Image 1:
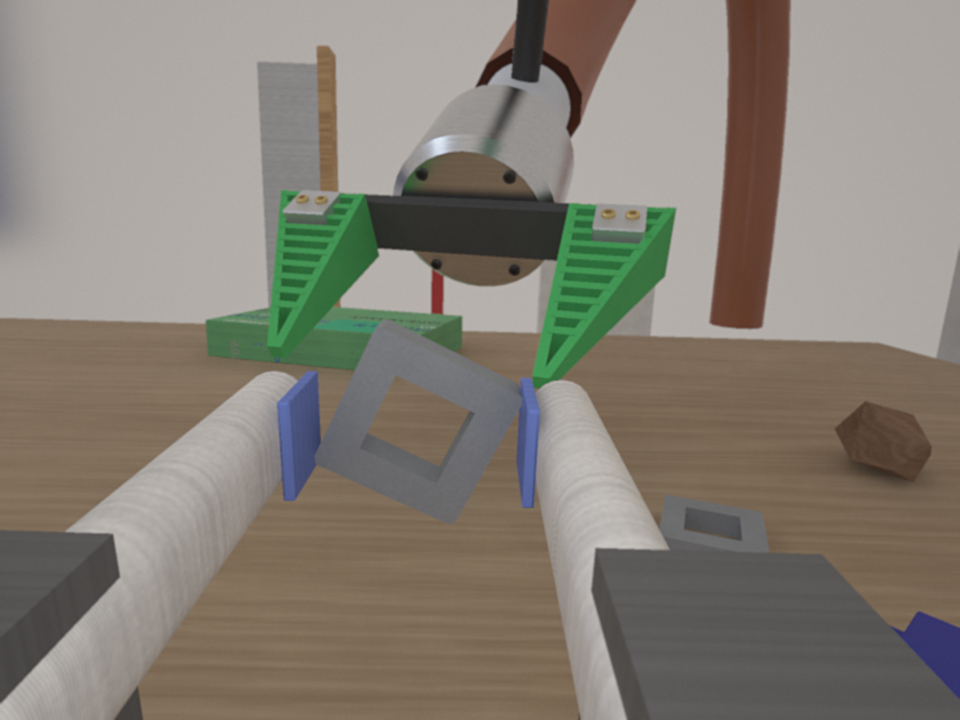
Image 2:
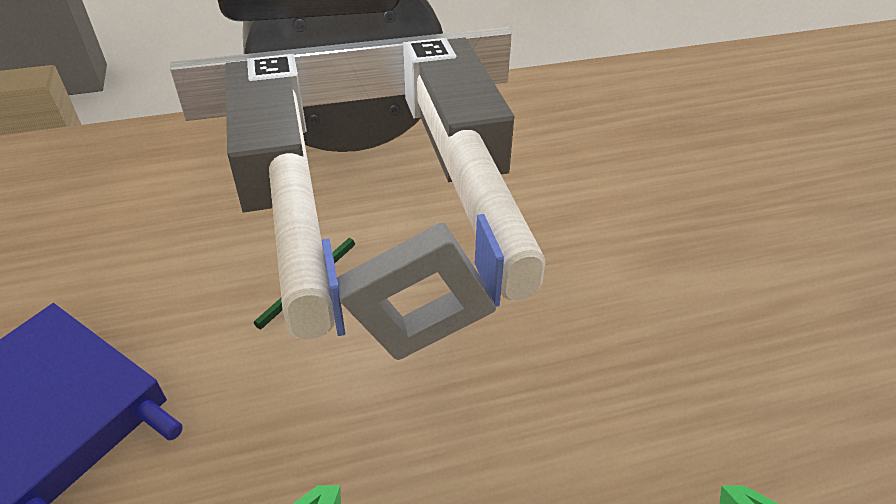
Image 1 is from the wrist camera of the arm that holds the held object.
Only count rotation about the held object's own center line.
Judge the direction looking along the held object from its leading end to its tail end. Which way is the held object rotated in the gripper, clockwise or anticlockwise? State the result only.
Anticlockwise
